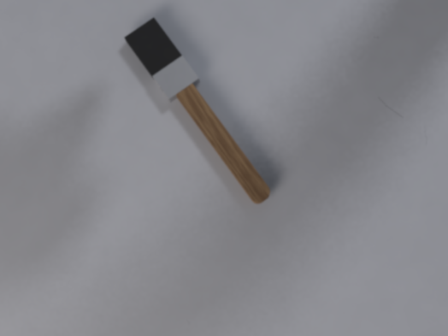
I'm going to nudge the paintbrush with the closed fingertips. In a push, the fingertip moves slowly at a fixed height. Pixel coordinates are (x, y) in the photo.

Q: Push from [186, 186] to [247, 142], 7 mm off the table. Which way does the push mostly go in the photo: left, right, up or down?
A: right

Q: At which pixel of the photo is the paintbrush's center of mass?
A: [192, 100]

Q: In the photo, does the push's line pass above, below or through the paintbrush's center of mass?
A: Below it

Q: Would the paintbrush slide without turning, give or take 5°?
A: No
